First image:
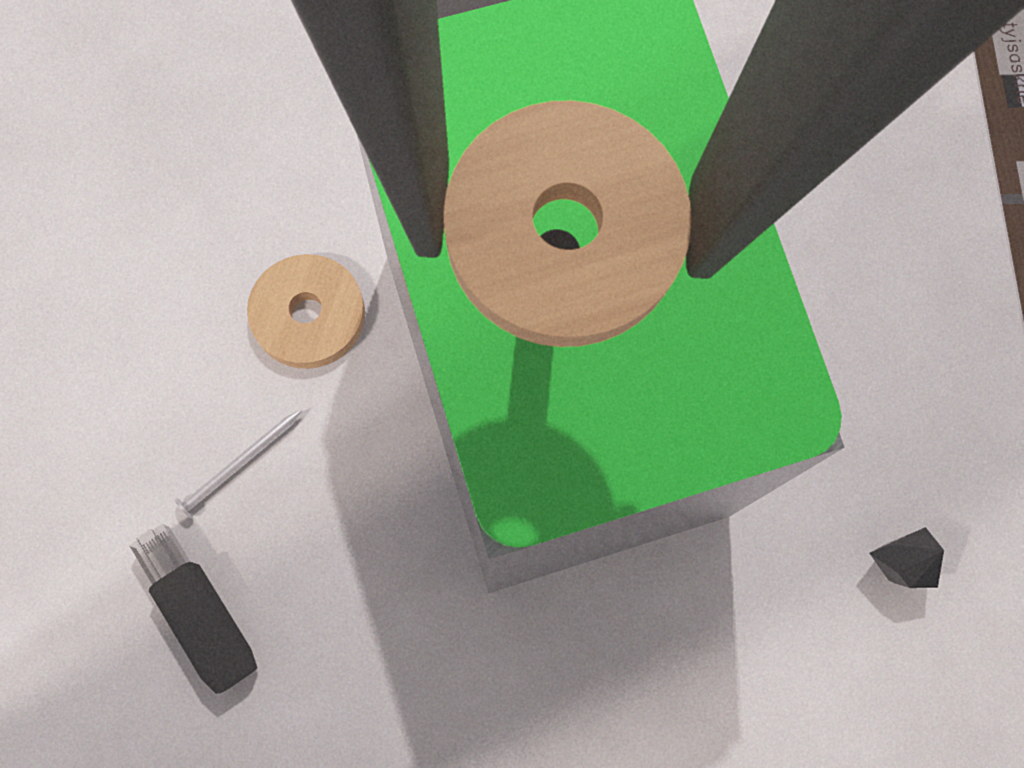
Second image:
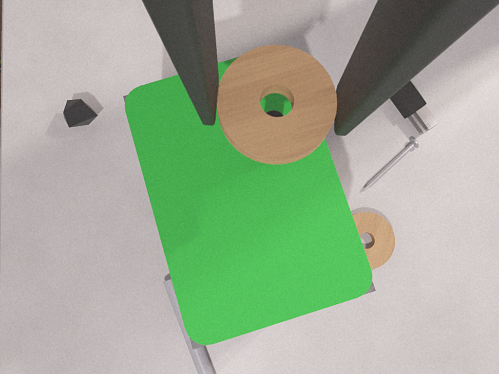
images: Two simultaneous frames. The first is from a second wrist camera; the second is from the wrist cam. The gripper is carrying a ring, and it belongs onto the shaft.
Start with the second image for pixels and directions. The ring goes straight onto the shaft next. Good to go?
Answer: Yes. It's lined up and straight, so push it straight on.
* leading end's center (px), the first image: (564, 231)
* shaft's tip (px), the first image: (557, 250)
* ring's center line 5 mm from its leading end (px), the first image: (566, 221)
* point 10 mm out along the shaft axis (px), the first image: (563, 231)
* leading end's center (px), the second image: (275, 108)
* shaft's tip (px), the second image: (273, 120)
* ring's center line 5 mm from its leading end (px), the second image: (276, 103)
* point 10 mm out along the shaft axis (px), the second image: (275, 110)
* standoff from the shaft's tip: 11.2 mm
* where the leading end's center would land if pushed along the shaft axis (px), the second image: (273, 119)
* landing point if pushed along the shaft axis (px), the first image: (557, 252)

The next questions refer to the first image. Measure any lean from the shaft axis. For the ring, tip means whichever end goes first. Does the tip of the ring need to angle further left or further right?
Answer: Further left

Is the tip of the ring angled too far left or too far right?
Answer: Too far right
